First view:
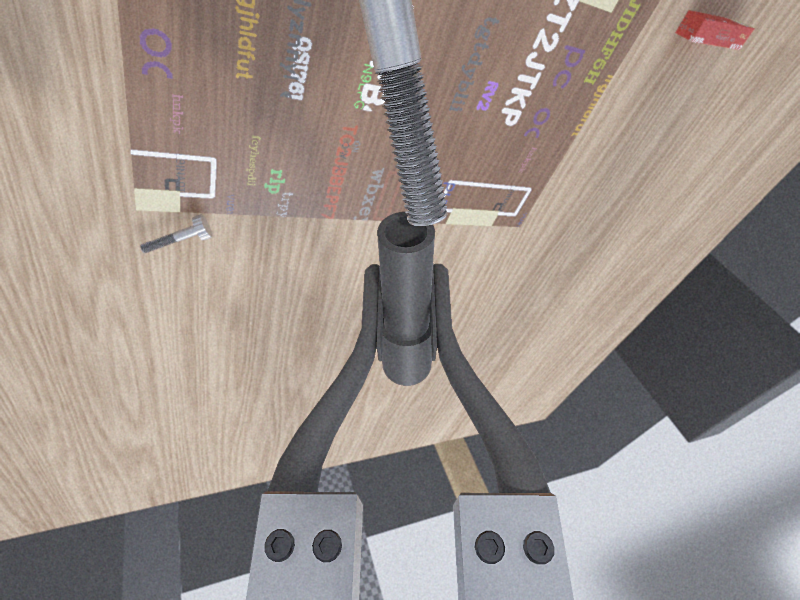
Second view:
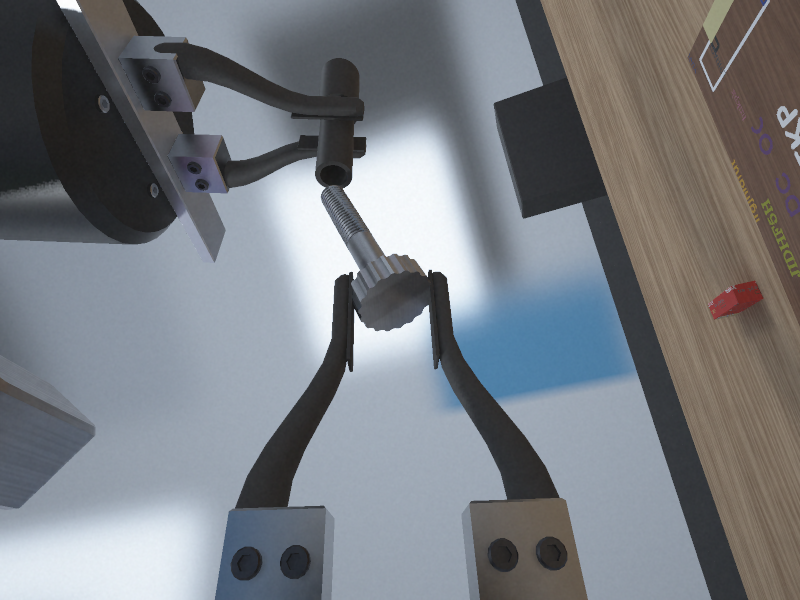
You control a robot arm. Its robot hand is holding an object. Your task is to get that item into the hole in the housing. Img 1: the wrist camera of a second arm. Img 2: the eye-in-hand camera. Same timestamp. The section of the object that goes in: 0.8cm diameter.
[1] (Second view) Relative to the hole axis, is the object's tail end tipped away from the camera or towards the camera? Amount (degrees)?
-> towards, 15 degrees

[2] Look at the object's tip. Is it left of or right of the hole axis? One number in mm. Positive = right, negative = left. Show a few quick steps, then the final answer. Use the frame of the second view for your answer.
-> Leading end at (332, 195), hole at (333, 175)
Gap along the axis ≈ 4.3 mm
Pushed straight in, it lands at (332, 186)
Its miss has a component of 0.1 px left
Scale that way ≈ 3.2 px/mm
Offset = 0.1 / 3.2 = 0.0 mm
Answer: 0.0

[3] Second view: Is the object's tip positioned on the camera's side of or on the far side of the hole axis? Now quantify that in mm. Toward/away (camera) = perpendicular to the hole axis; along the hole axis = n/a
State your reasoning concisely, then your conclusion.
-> The second view: leading end at (332, 195), hole at (333, 175)
The first view: leading end at (427, 217), hole at (406, 231)
Let g be the gap along the axis, d the offset away from the second view's camera, and s the offset to the right in the second view
s ≈ 0.0 mm
In the second view it looks 6.0 mm out along the axis: 0.67 g + 0.75 d = 6.0
In the first view it looks 4.2 mm across the axis (right is positive): 0.99 d + 0.16 s = 4.2
Solving: g = 4.2 mm, d = 4.2 mm
Answer: far side, 4.2 mm
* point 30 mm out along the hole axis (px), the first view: (405, 85)
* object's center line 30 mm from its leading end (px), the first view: (393, 41)
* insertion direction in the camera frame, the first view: [0.03, 0.60, 0.80]
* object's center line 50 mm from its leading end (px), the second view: (393, 297)
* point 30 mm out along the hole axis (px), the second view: (328, 250)
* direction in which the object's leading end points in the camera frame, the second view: [-0.39, -0.64, 0.66]
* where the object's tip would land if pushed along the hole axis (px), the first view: (427, 233)

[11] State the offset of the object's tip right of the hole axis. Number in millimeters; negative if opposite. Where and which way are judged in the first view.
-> +4.2

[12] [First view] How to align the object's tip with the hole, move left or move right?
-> left
